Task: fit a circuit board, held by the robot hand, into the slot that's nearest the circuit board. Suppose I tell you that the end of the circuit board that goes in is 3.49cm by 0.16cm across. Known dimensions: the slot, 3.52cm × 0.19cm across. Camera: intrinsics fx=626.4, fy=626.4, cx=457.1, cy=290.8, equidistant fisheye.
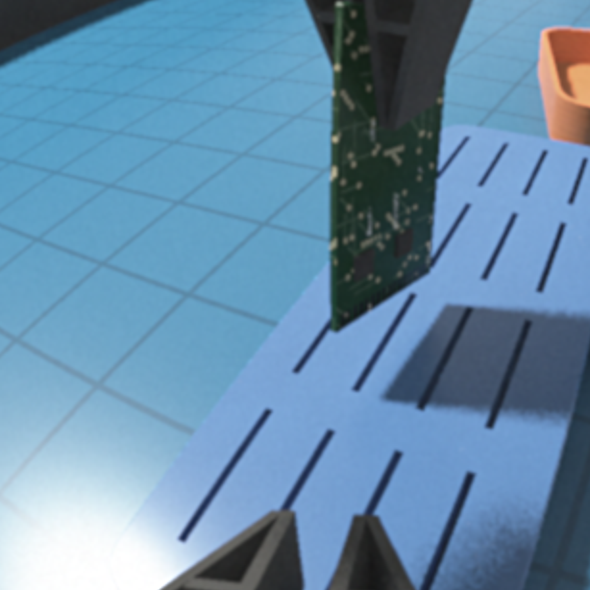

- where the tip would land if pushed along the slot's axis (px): [387, 338]
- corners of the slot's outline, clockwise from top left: [410, 292], [417, 294], [358, 392], [350, 390]
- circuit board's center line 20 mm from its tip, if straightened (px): [380, 224]
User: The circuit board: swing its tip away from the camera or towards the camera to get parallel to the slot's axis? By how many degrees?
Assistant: 11° away
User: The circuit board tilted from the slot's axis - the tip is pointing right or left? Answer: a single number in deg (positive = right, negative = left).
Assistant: -5
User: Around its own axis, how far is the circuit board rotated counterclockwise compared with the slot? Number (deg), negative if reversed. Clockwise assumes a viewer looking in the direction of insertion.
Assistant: -13
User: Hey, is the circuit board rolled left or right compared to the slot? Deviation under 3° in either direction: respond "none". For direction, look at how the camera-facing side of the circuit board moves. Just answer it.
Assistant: left
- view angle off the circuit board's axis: 61°
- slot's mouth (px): [386, 338]
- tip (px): [384, 300]
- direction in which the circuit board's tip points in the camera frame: [-0.09, 0.88, 0.47]
